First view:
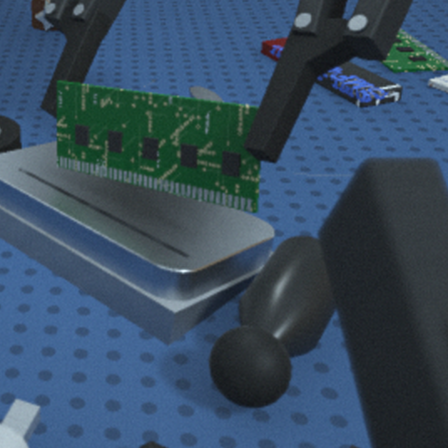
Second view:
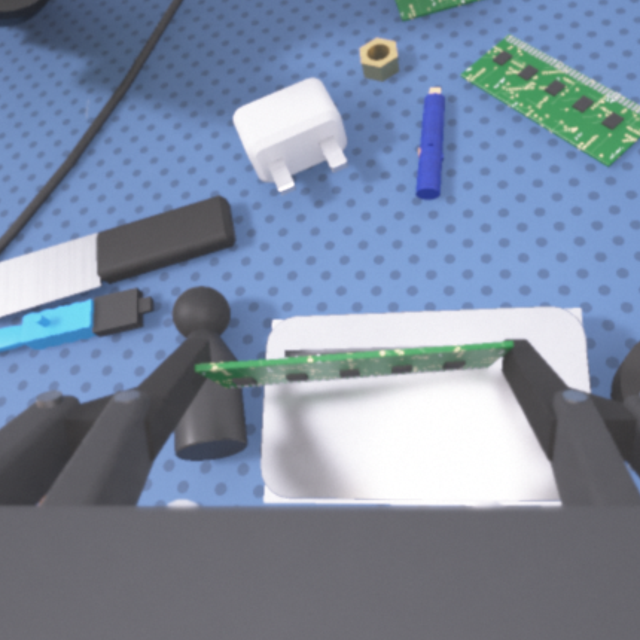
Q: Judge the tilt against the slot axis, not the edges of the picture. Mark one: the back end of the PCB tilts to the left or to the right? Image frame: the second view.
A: right
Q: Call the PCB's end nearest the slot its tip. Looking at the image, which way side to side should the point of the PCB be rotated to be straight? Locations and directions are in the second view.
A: Right
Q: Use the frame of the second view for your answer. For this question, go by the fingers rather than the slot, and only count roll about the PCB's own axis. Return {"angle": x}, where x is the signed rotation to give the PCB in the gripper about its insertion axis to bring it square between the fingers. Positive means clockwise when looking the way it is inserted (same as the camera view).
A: {"angle": 4}
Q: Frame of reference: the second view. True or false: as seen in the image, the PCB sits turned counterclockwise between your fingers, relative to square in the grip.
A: True
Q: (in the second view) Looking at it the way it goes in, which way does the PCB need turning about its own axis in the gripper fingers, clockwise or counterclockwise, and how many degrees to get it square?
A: 4° clockwise
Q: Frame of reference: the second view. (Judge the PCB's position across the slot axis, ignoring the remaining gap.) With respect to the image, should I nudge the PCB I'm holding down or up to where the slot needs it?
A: up
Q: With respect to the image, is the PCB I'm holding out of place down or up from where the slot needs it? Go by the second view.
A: down
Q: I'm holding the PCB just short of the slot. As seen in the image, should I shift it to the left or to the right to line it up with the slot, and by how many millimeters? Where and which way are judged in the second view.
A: To the right, 12.5 mm
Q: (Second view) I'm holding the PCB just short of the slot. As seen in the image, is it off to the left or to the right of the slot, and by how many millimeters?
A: To the left, 12.5 mm
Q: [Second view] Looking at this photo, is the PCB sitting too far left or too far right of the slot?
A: It's sitting too far left.
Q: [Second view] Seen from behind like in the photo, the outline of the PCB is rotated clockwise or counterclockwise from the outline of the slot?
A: counterclockwise
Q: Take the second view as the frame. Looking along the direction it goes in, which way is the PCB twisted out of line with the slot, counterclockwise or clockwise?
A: It's twisted 4° counterclockwise out of line.
